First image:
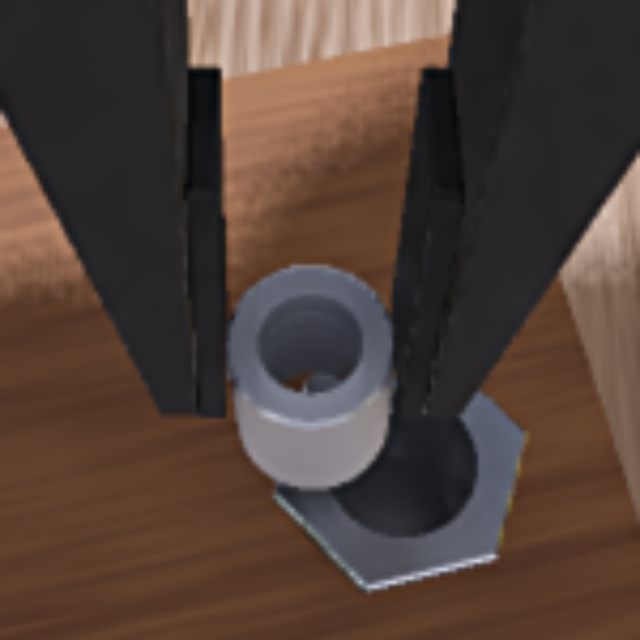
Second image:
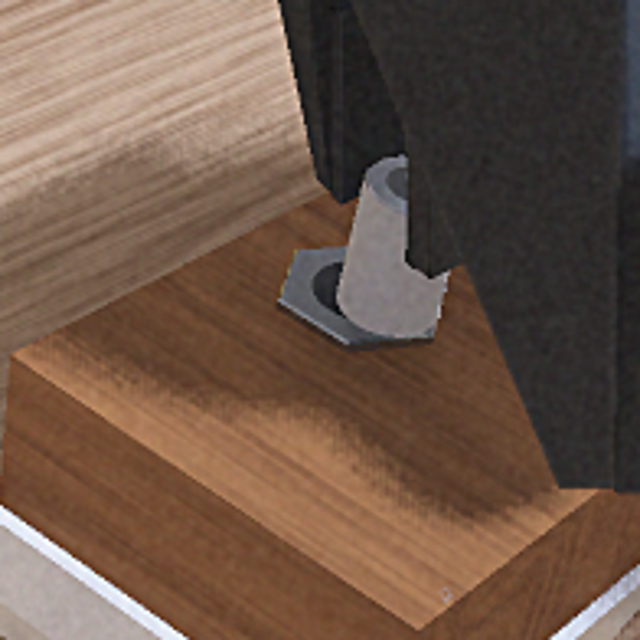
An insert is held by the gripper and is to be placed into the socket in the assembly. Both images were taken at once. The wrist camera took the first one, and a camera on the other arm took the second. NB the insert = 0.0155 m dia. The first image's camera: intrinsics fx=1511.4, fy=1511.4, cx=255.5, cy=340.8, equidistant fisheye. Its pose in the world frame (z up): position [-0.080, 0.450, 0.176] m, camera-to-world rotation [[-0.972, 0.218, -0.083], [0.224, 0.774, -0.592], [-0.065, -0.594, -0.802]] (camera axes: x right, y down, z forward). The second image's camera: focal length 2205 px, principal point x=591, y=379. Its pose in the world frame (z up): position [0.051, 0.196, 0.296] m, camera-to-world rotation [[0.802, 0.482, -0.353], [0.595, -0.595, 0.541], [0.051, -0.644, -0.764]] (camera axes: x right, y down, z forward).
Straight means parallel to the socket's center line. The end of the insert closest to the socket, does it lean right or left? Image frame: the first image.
It leans right.
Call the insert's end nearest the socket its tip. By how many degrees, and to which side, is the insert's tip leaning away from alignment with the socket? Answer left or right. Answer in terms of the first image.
2 degrees, right
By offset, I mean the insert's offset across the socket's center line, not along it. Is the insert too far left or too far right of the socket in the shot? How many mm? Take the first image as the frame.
Left, 10.1 mm
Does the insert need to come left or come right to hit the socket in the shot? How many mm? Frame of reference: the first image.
Right, 10.1 mm
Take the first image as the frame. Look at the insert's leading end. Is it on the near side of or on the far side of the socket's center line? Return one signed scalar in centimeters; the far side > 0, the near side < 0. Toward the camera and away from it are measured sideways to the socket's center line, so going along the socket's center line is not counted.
0.14
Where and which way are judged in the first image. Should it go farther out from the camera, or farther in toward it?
Farther in toward the camera, 1.4 mm.
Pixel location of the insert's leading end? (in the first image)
x=313, y=416
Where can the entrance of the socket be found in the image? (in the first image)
x=402, y=463
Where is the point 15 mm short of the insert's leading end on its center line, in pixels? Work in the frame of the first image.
x=311, y=369
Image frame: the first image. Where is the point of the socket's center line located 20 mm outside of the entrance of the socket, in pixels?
x=421, y=403
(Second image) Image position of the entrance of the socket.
x=363, y=291
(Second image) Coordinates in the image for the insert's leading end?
x=387, y=304
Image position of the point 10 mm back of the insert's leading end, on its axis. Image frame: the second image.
x=400, y=252
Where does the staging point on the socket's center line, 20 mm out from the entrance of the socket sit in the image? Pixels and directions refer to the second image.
x=384, y=183
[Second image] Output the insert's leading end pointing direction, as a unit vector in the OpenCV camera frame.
[-0.26, 0.76, 0.60]
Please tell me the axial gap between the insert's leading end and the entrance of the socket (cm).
0.50 cm
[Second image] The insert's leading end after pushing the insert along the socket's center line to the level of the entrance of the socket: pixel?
x=381, y=331
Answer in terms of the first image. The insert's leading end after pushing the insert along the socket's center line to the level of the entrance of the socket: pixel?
x=311, y=430
